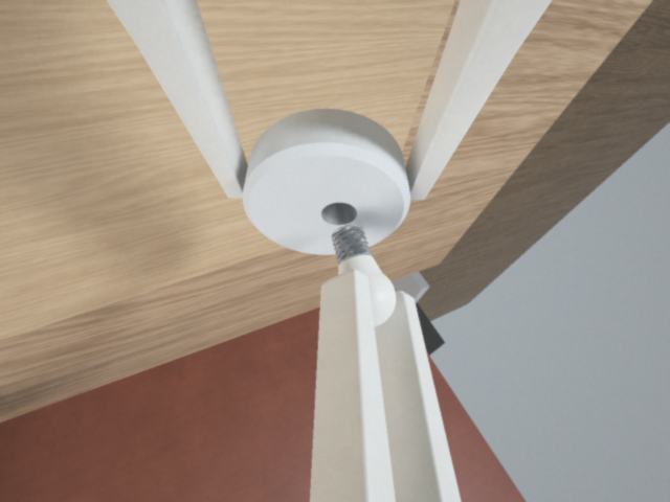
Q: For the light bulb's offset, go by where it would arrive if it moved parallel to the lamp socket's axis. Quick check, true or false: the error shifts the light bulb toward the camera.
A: False
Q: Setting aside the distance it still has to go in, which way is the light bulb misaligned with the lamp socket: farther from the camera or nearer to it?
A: Farther
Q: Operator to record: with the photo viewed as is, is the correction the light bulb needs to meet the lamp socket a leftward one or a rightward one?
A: Leftward
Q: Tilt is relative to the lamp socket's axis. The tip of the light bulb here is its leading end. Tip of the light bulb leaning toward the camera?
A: Yes
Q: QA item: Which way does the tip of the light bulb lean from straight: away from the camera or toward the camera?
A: The tip leans 10° toward the camera.
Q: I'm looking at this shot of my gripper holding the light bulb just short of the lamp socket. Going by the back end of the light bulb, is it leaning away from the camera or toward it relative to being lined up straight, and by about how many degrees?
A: Away from the camera, 10°
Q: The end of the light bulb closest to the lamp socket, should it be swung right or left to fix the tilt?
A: It should be swung right.
